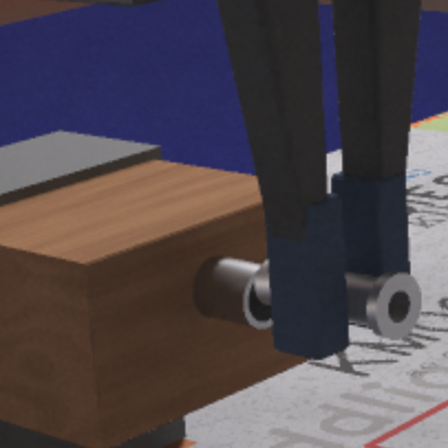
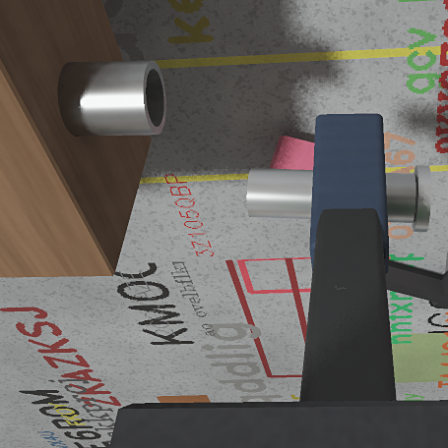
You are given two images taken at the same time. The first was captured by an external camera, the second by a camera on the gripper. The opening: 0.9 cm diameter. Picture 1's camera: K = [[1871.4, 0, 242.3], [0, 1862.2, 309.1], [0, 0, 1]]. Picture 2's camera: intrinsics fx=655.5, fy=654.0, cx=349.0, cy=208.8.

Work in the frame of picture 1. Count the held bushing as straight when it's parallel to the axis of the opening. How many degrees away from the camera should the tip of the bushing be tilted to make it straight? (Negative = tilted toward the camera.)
-3°
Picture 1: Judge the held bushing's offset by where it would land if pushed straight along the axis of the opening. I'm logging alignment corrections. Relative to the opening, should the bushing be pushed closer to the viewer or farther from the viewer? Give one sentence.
It should be pushed farther from the viewer.
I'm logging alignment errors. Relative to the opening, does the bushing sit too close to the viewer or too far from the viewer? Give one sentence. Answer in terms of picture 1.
It sits too close to the viewer.
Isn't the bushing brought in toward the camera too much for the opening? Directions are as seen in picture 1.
Yes
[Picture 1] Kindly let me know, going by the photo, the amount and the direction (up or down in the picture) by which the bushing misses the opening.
Up, 3 mm
